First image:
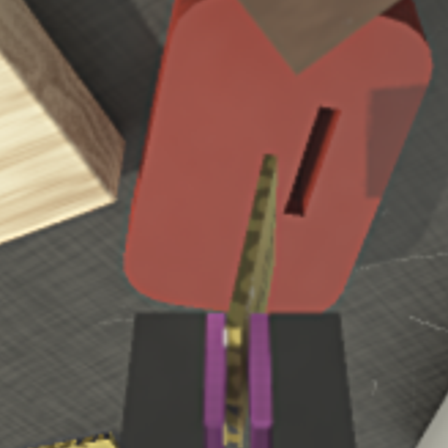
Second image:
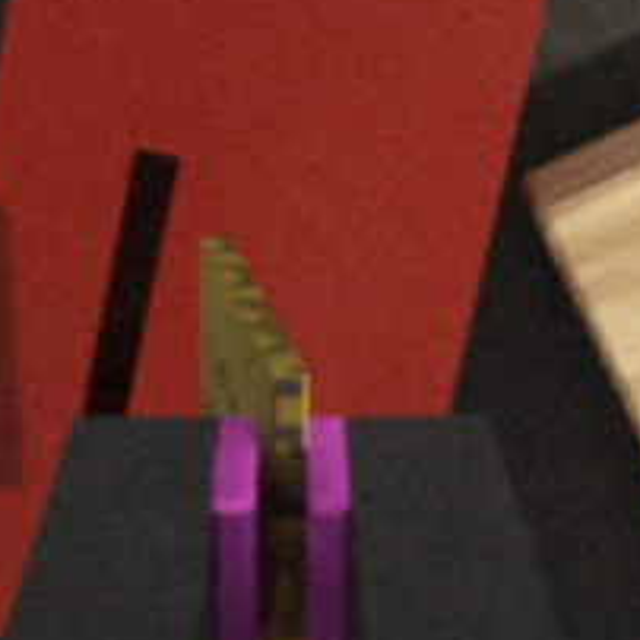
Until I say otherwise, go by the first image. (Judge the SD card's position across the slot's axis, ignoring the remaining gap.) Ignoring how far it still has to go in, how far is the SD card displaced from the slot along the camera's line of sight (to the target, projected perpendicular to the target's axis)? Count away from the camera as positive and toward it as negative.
-3.7 mm
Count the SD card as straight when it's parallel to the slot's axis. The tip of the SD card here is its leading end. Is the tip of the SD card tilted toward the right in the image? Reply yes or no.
yes
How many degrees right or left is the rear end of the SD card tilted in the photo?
10.1° left.
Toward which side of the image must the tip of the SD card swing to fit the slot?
Left
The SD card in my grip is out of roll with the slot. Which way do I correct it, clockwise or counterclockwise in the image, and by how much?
Clockwise, by 12.2°.
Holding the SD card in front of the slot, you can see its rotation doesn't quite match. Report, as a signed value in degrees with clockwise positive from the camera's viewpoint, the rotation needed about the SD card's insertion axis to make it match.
+12.2 degrees
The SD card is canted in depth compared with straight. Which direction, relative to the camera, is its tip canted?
Away from the camera
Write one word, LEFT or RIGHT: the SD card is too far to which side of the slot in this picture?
LEFT
